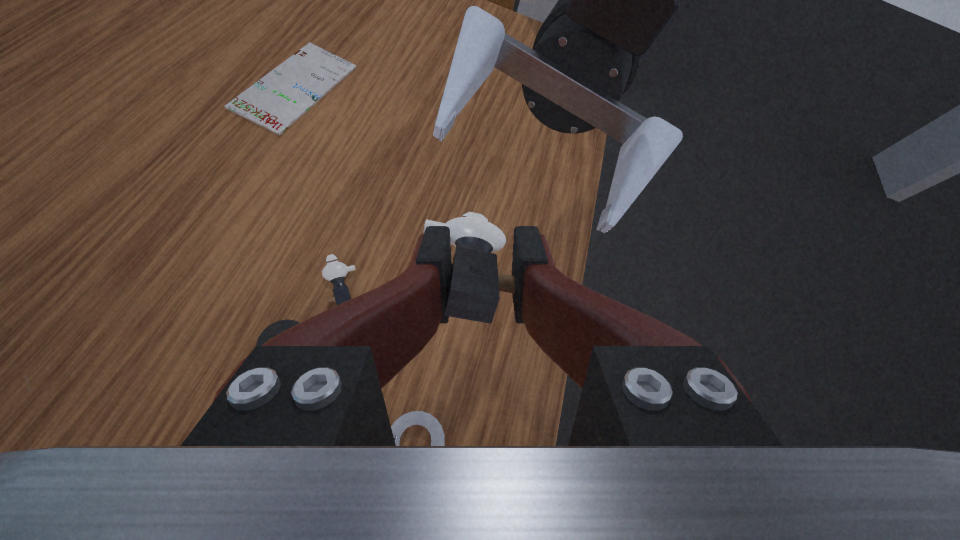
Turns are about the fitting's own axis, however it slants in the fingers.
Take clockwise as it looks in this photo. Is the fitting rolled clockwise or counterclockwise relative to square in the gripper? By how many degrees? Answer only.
13.0° clockwise
